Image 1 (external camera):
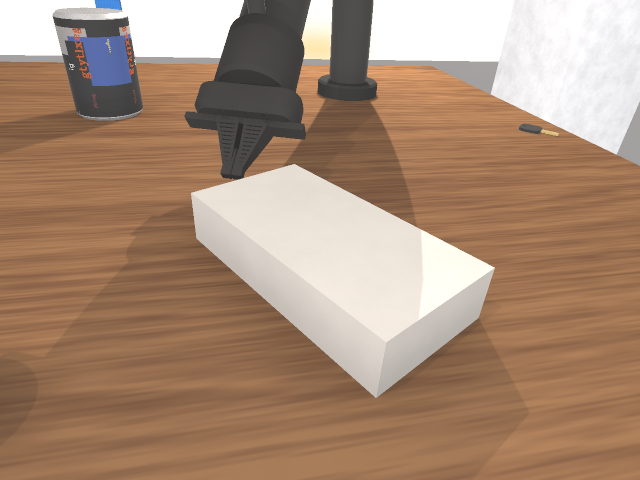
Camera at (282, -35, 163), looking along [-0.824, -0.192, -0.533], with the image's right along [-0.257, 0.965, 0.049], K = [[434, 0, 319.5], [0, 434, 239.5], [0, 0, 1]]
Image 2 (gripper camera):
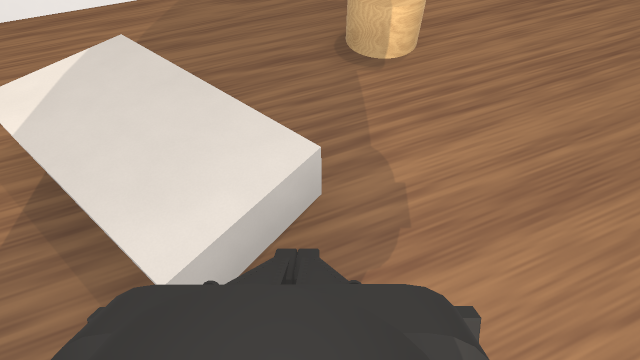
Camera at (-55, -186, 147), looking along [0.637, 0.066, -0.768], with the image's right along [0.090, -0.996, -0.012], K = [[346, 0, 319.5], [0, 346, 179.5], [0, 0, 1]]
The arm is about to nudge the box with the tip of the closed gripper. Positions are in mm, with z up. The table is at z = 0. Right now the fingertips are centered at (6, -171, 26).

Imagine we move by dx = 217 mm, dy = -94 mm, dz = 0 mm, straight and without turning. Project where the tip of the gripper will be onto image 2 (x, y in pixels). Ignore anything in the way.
(457, 9)

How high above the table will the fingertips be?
26 mm

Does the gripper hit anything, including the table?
No.
